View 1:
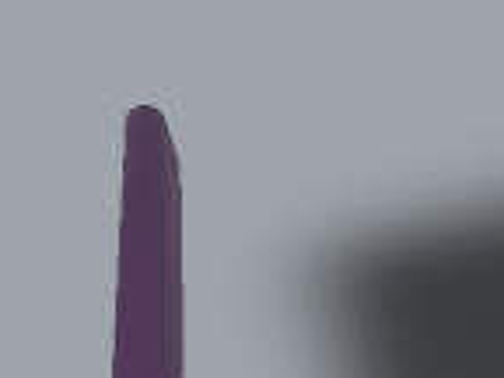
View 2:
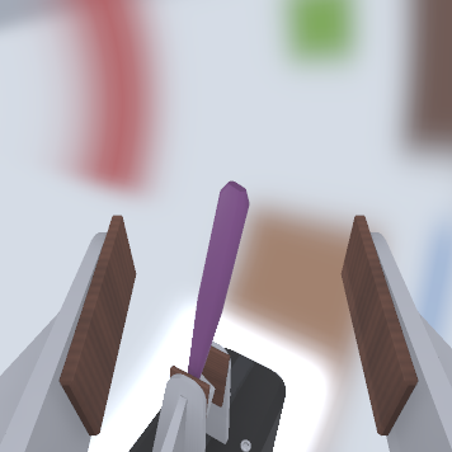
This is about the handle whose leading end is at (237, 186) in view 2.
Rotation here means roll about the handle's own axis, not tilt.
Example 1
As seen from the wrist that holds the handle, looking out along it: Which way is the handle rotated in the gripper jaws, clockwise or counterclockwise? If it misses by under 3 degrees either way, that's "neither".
Counterclockwise

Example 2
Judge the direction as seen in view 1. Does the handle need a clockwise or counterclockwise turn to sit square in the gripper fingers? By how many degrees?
16 degrees clockwise

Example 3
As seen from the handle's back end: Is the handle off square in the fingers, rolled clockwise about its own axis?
No
